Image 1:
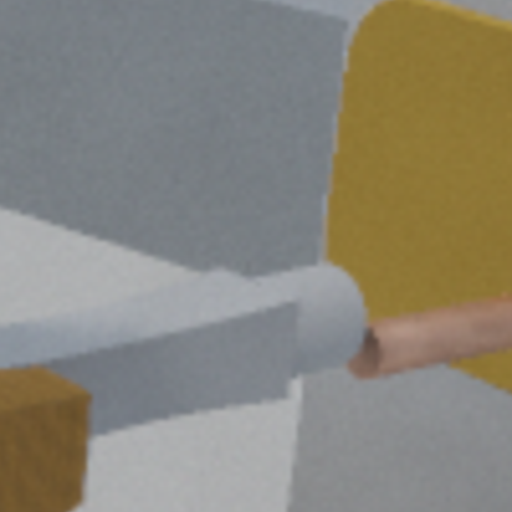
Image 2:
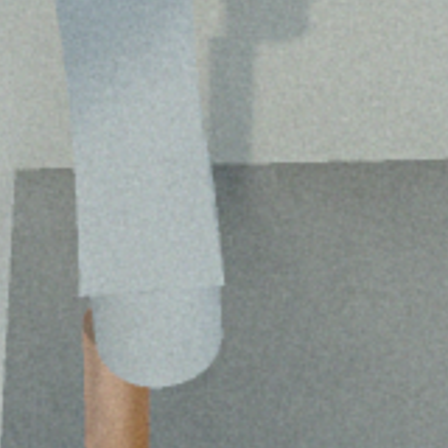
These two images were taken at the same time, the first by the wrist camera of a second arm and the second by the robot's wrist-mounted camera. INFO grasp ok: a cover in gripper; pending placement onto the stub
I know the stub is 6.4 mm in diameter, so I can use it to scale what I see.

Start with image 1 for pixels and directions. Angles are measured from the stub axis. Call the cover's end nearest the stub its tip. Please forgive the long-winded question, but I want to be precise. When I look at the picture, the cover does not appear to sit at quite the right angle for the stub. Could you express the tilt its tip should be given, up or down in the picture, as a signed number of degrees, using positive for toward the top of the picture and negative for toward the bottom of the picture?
-2°

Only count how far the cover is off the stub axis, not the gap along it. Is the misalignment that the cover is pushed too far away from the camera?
Yes

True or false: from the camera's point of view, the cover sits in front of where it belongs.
False

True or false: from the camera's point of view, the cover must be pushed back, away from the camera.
False

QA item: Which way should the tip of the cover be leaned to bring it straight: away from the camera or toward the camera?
The tip should be leaned 4° toward the camera.

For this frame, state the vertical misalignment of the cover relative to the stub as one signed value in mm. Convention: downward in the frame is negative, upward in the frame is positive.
+4.8 mm

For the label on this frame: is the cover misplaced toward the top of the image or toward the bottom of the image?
Top
